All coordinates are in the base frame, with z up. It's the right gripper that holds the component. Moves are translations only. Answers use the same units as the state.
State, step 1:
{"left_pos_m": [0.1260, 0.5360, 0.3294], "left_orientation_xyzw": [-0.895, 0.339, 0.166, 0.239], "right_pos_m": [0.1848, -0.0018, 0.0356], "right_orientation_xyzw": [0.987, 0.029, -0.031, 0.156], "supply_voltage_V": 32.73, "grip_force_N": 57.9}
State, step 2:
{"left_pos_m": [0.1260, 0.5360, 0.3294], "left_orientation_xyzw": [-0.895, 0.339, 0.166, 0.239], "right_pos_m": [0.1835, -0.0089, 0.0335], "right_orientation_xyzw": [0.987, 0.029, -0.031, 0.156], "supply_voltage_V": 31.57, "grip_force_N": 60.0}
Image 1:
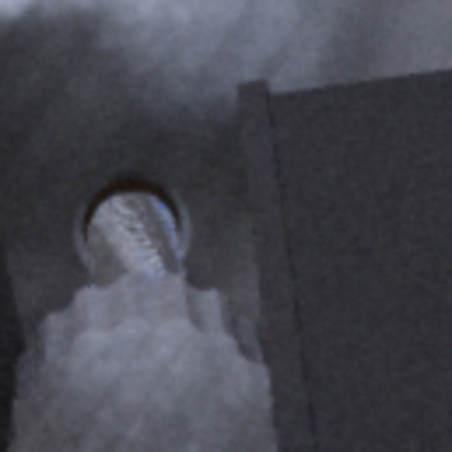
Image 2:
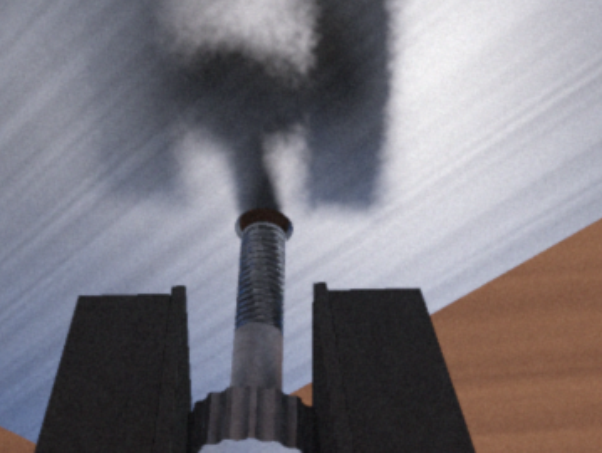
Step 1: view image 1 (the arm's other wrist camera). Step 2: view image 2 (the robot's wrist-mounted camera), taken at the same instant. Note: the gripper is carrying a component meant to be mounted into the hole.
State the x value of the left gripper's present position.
0.1260 m

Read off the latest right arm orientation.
[0.987, 0.029, -0.031, 0.156]
